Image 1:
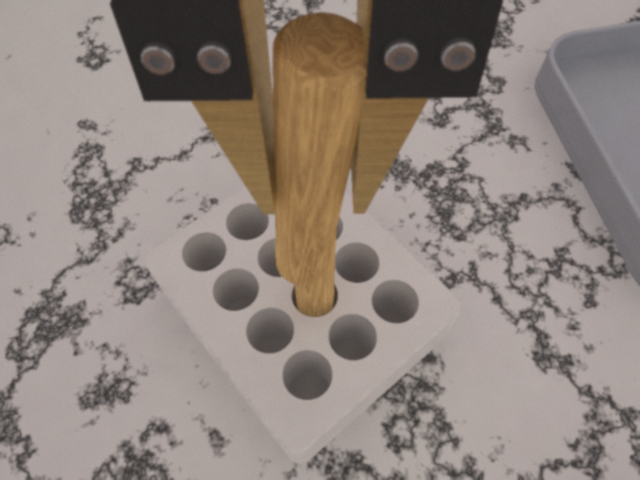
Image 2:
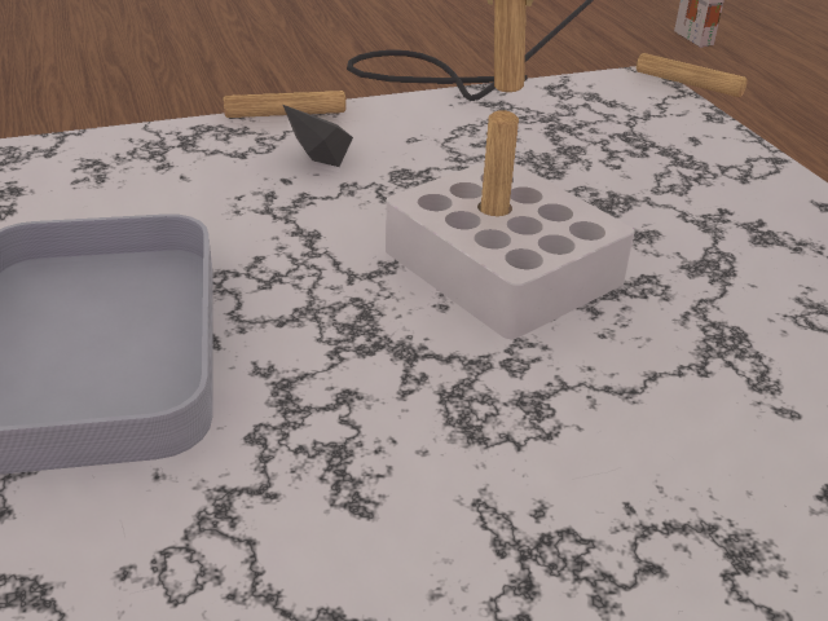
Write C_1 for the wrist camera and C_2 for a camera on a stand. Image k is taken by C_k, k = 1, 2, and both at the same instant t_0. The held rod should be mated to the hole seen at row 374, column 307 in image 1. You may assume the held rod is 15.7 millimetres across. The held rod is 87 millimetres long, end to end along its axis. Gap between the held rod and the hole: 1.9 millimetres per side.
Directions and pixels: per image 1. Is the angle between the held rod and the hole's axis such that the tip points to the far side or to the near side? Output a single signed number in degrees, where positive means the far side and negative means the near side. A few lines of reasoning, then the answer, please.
Tip at (302, 262)
50 mm back along its center line: (311, 173)
If it were straight, that would be at (293, 158)
The difference has a component of 15.5 px to the near side
At about 3.78 px/mm, that's 15.5 / 3.78 = 4.1 mm
Its back end leans asin(4.1 / 50) = 5° that way, so its tip points to the far side
Final answer: +5
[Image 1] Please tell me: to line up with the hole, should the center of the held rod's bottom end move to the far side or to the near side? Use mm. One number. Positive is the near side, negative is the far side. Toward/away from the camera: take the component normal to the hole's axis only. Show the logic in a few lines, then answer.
Image 1: tip at (302, 262), hole at (307, 374)
Image 2: tip at (509, 88), hole at (497, 178)
Let g be the gap along the axis, d the offset away from image 1's camera, and s the offset to the right in image 1
s ≈ 1.6 mm
In image 1 it looks 32.5 mm out along the axis: 0.26 g + 0.97 d - 0.01 s = 32.5
In image 2 it looks 47.4 mm out along the axis: 0.88 g - 0.46 d - 0.09 s = 47.4
Solving: g = 62.8 mm, d = 16.7 mm
Final answer: +16.7
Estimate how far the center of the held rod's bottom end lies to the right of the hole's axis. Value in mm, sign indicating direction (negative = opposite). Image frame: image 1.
+1.6
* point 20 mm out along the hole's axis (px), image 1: (305, 359)
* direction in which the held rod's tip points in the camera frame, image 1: [-0.06, 0.41, 0.91]
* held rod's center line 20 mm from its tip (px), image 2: (509, 50)
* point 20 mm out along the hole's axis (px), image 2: (500, 147)
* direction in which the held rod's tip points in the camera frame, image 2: [0.04, 0.85, 0.53]
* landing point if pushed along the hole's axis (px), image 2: (498, 193)
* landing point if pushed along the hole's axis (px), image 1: (307, 331)
